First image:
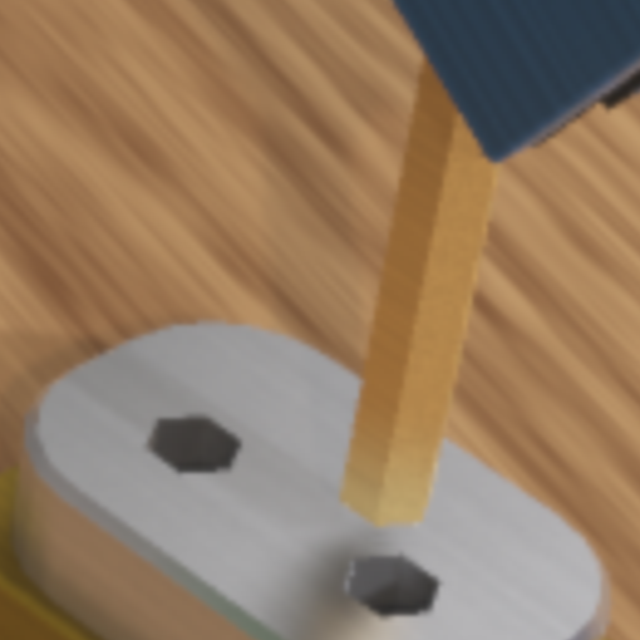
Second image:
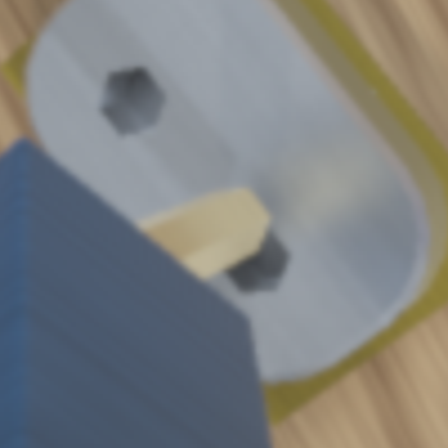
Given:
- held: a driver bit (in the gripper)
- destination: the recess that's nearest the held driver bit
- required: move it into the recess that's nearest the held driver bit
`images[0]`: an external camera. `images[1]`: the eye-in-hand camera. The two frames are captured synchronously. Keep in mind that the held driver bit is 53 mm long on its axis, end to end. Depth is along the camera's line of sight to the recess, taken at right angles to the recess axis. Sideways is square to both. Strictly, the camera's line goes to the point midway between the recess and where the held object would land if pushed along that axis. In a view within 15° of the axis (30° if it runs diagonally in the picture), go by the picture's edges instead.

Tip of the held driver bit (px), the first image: (384, 501)
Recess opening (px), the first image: (392, 585)
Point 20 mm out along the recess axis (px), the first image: (443, 333)
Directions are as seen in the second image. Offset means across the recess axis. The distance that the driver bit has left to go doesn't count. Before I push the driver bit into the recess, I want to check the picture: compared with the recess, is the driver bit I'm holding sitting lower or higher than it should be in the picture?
higher
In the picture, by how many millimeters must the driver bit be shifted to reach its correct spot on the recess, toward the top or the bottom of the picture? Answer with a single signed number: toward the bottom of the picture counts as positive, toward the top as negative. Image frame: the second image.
+3.7 mm
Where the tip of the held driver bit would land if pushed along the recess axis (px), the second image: (249, 214)
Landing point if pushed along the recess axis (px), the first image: (375, 545)
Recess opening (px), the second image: (254, 259)
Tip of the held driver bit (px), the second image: (236, 220)
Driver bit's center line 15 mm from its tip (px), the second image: (177, 247)
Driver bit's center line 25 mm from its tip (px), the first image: (449, 177)
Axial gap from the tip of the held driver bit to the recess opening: 0.0037 m
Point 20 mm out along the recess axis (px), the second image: (178, 301)
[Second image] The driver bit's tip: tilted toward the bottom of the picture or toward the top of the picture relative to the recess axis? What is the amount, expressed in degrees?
0°
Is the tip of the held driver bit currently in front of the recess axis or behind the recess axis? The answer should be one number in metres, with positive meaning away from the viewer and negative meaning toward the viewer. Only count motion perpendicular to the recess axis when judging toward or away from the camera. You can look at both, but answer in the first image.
0.0037
